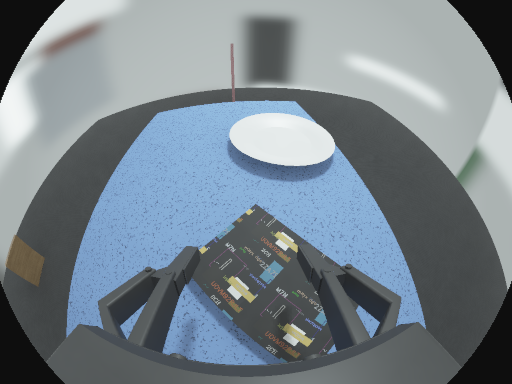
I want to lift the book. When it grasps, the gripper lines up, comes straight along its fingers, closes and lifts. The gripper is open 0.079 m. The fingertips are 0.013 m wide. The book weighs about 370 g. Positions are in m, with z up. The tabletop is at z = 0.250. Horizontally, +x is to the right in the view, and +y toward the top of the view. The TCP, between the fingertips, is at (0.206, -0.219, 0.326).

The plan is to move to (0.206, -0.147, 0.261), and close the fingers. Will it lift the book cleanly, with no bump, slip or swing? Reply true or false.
false

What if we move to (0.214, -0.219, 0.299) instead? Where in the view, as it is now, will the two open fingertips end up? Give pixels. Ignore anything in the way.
(214, 264) and (298, 261)

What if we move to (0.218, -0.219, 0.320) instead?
(214, 256) and (308, 253)
